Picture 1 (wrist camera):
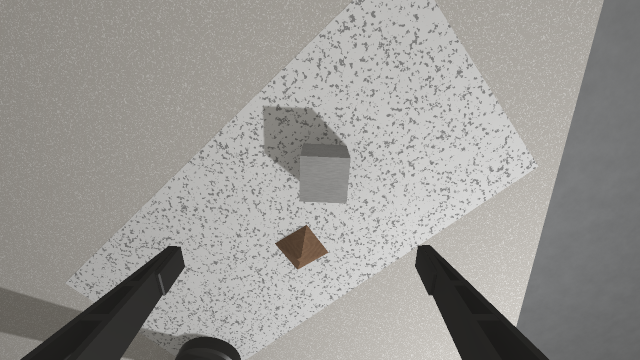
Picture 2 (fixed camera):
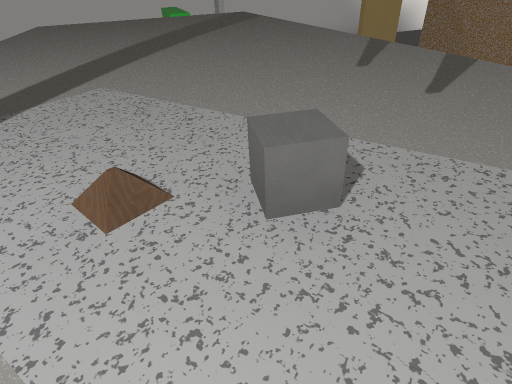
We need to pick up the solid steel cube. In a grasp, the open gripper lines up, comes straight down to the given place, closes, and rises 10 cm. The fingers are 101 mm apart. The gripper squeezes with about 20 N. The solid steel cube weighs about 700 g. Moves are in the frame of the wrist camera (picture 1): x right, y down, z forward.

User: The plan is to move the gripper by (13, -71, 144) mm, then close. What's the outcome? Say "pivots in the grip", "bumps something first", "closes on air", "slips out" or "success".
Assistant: closes on air

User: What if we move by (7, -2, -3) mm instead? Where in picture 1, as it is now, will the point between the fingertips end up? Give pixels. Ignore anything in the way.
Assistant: (315, 253)

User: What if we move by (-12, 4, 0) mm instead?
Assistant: (270, 265)

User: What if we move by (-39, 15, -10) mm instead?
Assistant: (198, 301)
